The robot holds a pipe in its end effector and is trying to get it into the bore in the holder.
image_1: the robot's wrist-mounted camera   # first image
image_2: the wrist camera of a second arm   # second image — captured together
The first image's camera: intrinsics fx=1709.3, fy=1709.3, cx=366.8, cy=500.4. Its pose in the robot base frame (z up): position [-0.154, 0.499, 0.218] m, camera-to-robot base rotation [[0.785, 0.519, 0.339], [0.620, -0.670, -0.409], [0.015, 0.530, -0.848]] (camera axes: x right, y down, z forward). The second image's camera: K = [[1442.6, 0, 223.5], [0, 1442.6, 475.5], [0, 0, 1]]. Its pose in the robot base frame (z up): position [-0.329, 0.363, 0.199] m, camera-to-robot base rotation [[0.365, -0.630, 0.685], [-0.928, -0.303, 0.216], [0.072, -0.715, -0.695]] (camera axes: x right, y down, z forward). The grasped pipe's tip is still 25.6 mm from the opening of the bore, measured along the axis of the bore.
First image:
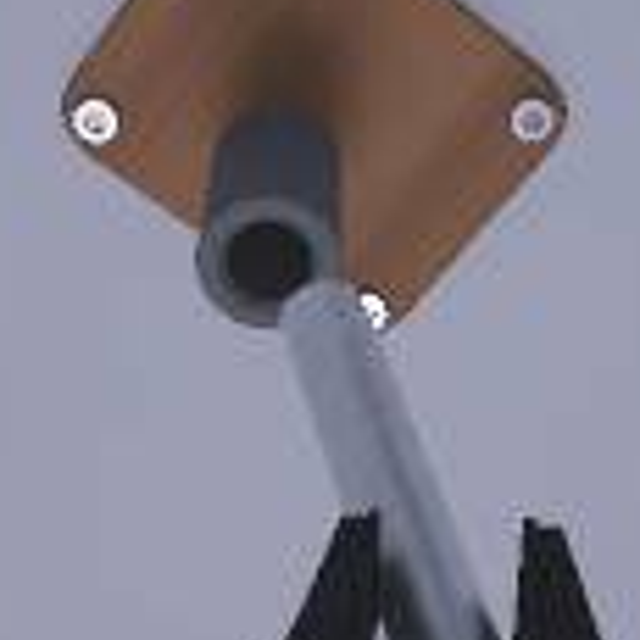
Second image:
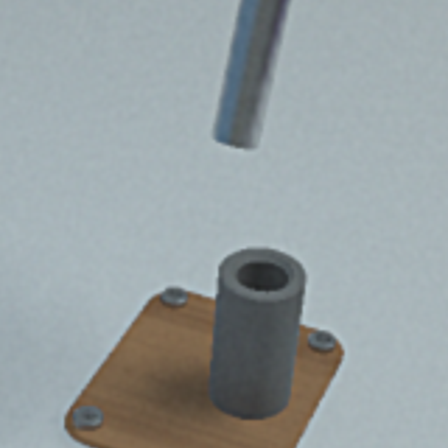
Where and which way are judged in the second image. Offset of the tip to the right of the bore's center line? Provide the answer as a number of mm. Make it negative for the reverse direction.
-8
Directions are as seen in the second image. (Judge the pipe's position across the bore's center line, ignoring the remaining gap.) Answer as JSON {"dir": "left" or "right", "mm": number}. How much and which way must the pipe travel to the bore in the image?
{"dir": "right", "mm": 8}
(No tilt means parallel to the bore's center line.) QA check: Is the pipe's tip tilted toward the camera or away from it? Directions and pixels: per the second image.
The tip is tilted 17° toward the camera.
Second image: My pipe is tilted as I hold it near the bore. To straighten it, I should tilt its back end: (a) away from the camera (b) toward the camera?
b
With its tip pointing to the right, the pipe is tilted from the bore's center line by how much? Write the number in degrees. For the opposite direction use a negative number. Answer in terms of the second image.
-7
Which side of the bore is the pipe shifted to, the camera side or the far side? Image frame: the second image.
The far side, 4 mm.
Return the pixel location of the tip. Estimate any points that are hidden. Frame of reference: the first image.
(322, 316)
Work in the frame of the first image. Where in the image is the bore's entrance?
(268, 265)
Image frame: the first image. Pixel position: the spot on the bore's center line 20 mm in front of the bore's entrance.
(262, 342)
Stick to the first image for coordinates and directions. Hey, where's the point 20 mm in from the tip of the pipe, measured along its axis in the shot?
(371, 445)
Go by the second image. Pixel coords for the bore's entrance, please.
(262, 272)
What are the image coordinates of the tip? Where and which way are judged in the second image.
(234, 141)
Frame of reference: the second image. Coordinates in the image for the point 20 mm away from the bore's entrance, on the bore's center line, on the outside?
(272, 184)
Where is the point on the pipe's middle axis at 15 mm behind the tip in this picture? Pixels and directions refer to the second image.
(252, 59)
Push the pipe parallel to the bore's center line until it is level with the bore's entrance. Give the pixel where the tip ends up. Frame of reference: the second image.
(224, 256)
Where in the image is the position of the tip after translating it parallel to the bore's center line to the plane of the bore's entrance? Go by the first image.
(324, 219)
